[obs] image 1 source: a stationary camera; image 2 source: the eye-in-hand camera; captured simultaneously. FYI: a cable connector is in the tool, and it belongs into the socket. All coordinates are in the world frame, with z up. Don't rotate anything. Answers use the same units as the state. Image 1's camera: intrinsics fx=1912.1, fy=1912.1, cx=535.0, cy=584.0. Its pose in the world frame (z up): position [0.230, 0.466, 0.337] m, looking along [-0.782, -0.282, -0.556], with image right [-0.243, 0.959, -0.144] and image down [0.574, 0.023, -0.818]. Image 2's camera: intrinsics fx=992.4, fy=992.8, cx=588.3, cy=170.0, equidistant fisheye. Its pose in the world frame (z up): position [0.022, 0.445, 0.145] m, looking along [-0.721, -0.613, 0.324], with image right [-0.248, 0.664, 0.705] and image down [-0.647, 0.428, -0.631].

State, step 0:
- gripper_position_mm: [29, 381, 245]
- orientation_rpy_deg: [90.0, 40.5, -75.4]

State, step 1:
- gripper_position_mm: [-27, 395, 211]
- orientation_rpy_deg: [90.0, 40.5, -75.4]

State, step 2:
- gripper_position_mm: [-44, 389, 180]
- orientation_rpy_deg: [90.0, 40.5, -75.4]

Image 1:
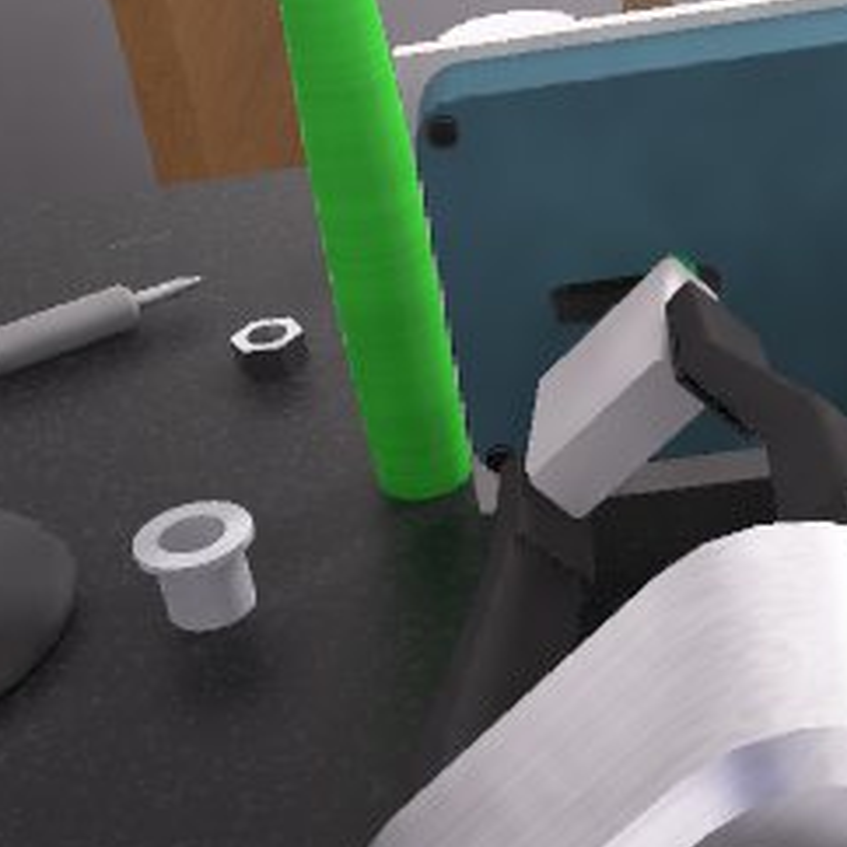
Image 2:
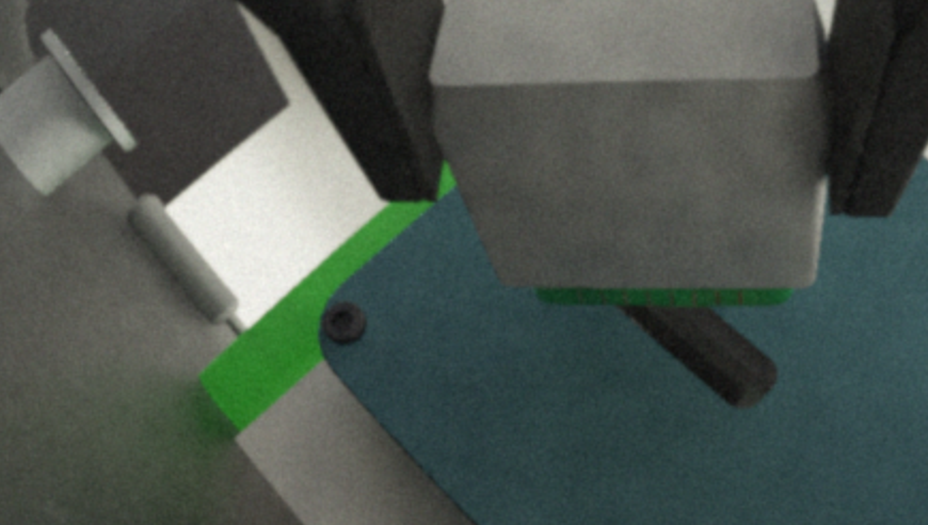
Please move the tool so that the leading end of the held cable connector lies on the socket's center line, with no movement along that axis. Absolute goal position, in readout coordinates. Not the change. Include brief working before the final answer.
Now at [-44, 389, 180]
Move by [0, 1, 0]
x: -44 + 0 = -44
y: 389 + 1 = 390
z: 180 + 0 = 180
=> [-44, 390, 180]

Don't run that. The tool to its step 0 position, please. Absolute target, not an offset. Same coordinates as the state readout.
[29, 381, 245]

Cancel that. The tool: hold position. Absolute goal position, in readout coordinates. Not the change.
[-44, 389, 180]
